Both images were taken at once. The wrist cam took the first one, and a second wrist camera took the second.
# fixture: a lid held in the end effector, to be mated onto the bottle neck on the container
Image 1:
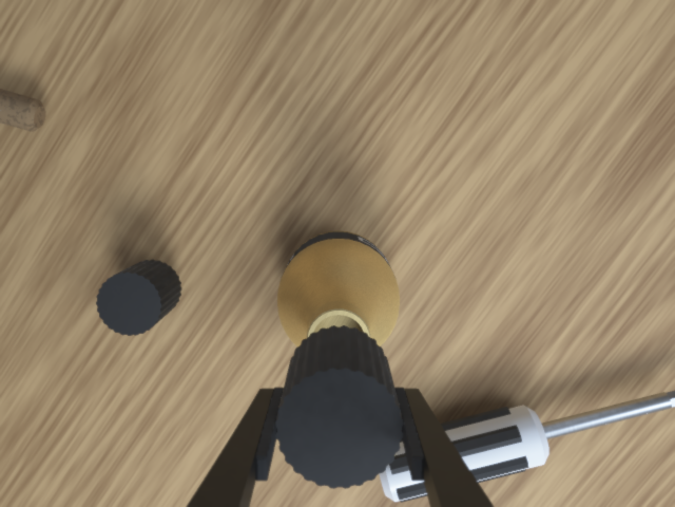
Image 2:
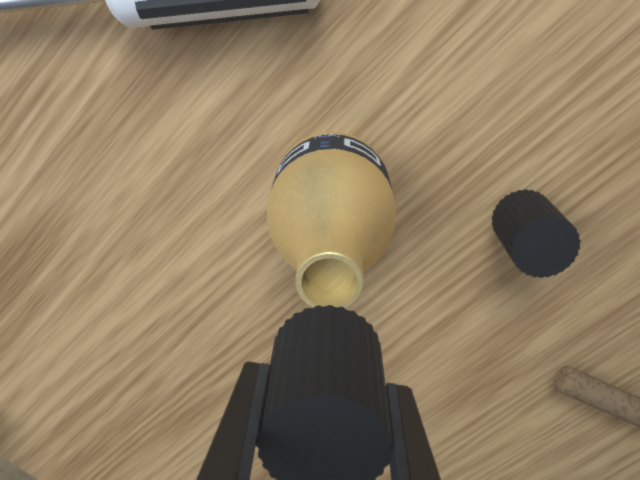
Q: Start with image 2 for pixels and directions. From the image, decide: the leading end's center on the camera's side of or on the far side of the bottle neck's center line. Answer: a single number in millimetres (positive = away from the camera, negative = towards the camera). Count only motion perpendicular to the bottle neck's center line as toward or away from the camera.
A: +1
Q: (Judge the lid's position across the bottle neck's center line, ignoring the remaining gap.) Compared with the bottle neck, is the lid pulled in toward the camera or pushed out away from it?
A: Pushed out
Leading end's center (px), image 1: (339, 374)
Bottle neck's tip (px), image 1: (338, 340)
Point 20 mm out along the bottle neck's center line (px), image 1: (338, 364)
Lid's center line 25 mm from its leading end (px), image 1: (339, 421)
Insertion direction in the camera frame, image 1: [0.00, -0.15, 0.99]
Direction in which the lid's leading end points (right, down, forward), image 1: [0.00, -0.15, 0.99]
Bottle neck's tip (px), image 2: (329, 283)
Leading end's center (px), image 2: (327, 351)
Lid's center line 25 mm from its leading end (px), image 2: (324, 433)
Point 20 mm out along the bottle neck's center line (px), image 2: (328, 324)
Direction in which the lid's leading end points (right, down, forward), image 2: [0.03, -0.42, 0.91]
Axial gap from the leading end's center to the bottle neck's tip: 29 mm
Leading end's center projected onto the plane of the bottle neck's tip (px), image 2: (328, 286)
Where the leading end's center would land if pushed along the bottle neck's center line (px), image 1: (338, 337)
